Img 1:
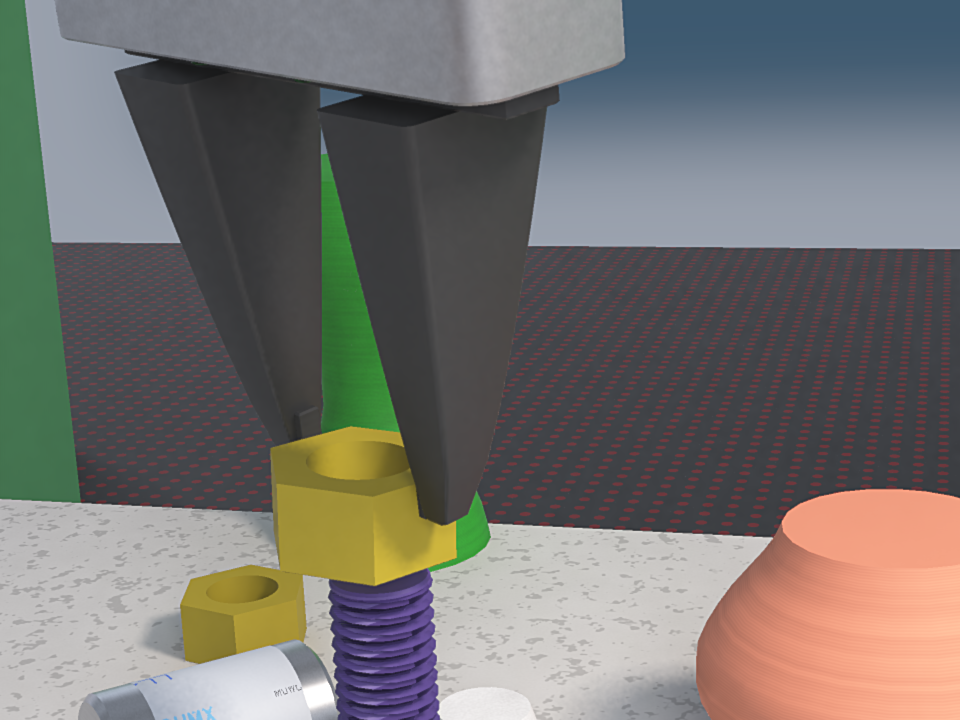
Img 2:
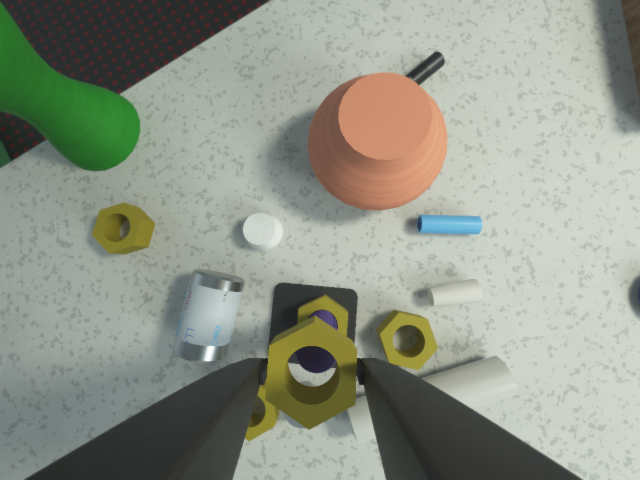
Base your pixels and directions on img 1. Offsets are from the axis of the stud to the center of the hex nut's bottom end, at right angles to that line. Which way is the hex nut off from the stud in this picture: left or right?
left
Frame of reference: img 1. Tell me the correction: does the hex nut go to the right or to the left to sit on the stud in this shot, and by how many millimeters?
To the right, 3.2 millimeters
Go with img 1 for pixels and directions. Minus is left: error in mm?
-3.2 mm
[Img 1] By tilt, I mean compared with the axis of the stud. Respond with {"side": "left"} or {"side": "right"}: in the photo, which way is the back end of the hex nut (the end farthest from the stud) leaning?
{"side": "right"}
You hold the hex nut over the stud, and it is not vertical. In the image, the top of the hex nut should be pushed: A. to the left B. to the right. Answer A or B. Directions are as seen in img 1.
A
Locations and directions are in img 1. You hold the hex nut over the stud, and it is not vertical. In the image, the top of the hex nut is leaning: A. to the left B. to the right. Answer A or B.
B
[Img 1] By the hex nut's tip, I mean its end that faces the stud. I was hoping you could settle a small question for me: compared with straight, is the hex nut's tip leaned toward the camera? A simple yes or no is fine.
No
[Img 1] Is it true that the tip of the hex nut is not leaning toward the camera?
Yes
